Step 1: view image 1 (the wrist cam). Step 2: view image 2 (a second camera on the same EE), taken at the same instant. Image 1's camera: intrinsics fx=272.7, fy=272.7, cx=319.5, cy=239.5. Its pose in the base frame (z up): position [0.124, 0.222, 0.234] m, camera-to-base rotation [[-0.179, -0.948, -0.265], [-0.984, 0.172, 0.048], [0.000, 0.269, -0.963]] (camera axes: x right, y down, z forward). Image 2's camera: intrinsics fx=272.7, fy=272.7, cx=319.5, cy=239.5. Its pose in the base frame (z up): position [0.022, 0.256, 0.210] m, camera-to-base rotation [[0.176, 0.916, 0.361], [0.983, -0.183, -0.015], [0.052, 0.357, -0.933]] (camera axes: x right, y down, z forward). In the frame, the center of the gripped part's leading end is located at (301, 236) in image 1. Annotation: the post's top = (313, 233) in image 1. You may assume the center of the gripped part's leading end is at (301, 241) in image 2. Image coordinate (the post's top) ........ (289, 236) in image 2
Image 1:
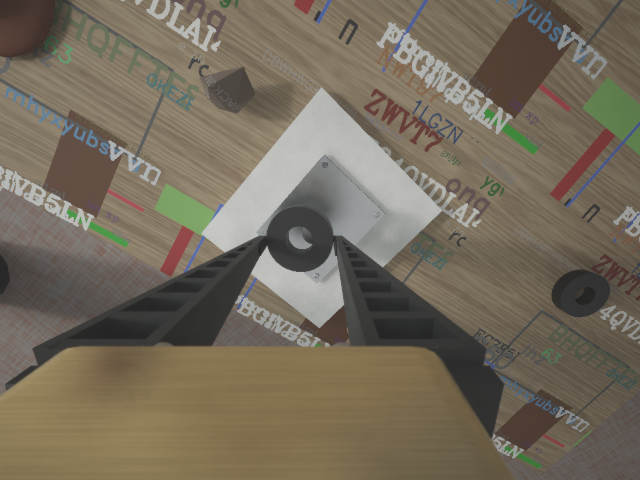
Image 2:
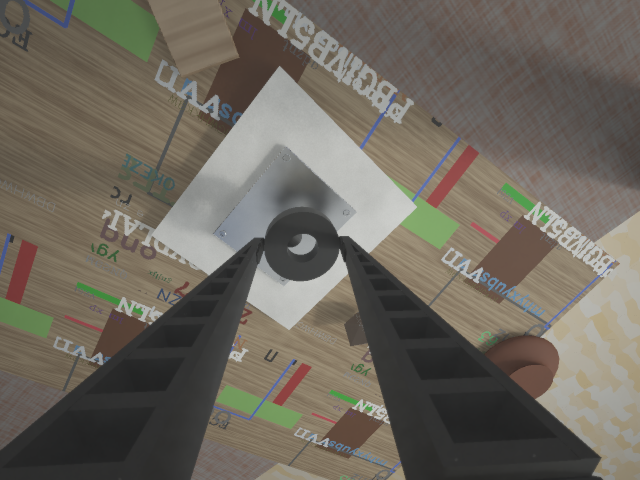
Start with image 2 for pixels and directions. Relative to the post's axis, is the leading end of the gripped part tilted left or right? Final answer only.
Left
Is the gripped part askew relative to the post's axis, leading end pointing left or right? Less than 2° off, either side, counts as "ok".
Left
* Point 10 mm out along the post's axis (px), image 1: (312, 236)
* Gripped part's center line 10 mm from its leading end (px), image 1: (299, 240)
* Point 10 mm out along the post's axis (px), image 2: (288, 241)
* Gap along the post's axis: 9.1 mm
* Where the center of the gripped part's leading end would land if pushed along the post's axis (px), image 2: (301, 236)
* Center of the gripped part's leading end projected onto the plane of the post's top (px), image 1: (302, 233)
